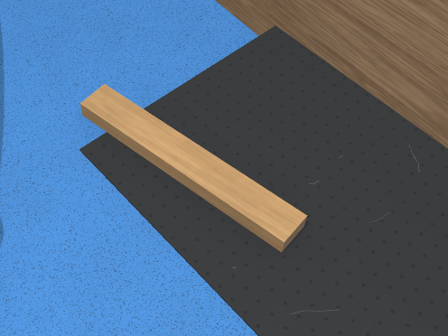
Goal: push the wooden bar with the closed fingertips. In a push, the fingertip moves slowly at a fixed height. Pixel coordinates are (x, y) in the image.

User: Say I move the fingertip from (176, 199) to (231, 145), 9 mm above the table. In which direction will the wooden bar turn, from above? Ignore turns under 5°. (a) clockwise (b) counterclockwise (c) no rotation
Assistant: b
